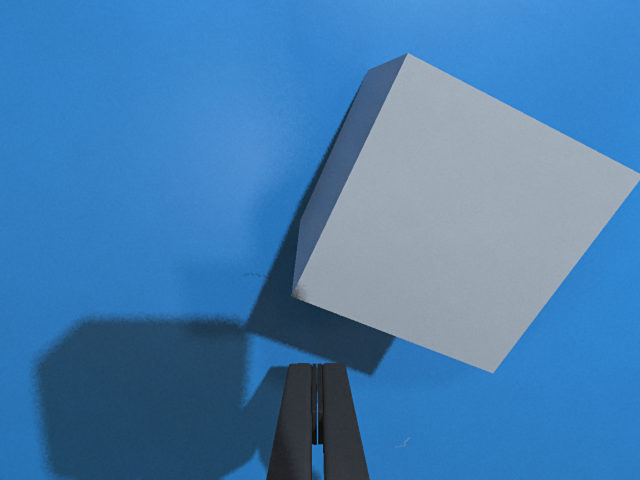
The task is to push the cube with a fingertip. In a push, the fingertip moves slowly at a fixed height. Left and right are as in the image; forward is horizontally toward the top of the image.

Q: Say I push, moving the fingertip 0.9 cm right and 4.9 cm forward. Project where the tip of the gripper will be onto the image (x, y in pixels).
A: [365, 167]

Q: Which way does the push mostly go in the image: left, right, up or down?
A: up

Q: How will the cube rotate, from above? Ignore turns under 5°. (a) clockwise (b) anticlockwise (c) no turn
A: a

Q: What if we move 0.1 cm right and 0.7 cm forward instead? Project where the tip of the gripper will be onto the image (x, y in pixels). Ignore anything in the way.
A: [320, 354]

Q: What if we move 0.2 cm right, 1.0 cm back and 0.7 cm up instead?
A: [324, 436]
